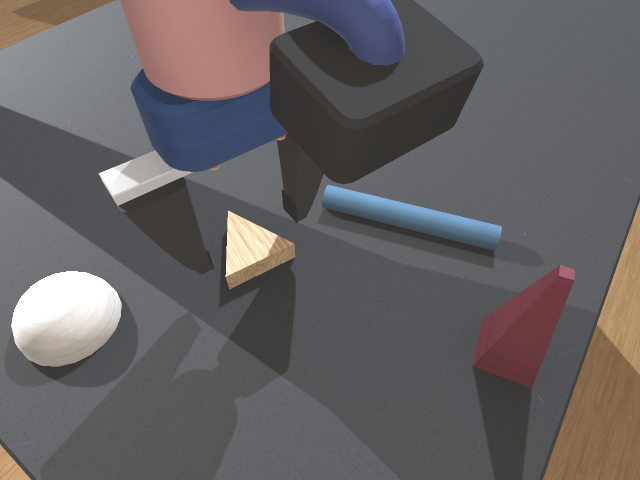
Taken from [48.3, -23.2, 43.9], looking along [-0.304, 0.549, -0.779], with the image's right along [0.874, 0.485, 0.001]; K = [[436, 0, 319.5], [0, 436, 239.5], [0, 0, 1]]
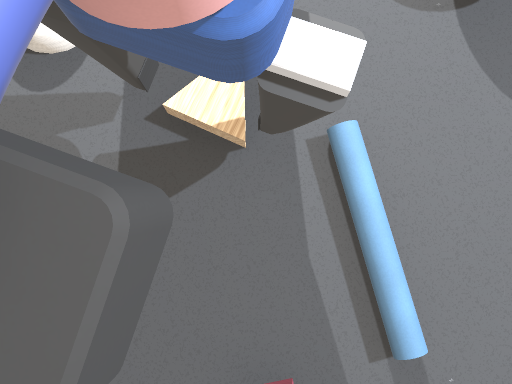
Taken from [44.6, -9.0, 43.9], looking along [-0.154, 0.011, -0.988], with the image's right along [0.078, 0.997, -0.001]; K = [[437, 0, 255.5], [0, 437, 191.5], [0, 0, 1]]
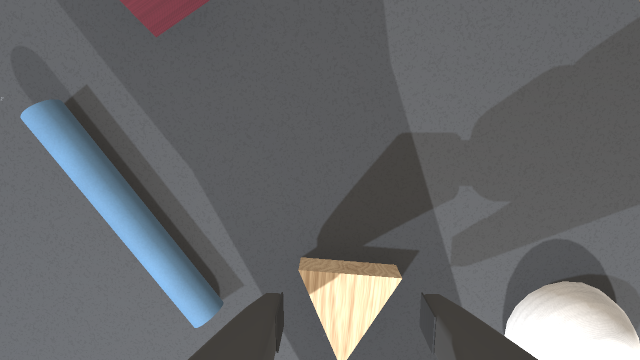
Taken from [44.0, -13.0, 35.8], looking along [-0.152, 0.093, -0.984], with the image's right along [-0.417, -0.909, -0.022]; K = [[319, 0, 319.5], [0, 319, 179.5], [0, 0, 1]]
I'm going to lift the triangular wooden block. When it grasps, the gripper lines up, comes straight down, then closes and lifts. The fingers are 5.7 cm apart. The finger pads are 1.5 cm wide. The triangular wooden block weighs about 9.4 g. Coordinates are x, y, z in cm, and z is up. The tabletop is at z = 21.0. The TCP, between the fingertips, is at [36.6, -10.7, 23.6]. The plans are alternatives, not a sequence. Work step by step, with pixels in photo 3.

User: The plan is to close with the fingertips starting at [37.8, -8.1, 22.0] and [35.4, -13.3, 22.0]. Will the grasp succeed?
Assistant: Open fingertips: [288, 289] and [410, 289]
Their height above the table: 1.0 cm
Way in: clear.
The fingers overlap it by 0.4 cm from their tips.
Width at the pads: 4.4 cm
Once gripped, the pads press on it about 25° from head-on.
Weight: about 9.4 g
Center of mass: [346, 298], 0.7 cm horizontally from the middle of where it's gripped
The pads can hold that.
Answer: Yes

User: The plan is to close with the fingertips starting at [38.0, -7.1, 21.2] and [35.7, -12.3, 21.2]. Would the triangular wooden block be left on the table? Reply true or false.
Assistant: Open fingertips: [269, 284] and [385, 284]
Their height above the table: 0.2 cm
Way in: a finger hits the triangular wooden block at [391, 293].
Answer: true

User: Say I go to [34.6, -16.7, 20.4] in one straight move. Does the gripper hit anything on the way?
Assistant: Path of the gripper's tip: [351, 309] to [470, 262]
Height above the table: 2.6 cm to -0.6 cm
After 2.8 cm, a finger hits the triangular wooden block at [340, 273].
Answer: Yes.
